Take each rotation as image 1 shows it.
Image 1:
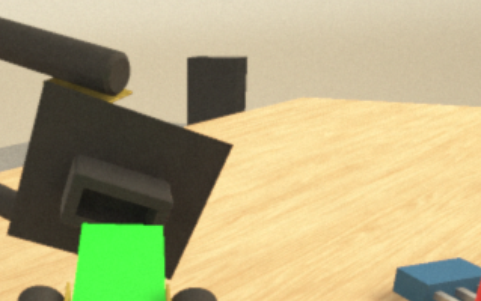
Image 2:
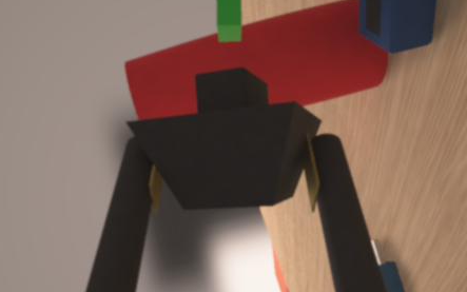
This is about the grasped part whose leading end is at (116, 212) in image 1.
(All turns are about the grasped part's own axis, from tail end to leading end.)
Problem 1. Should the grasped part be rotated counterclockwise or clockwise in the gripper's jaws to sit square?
Counterclockwise
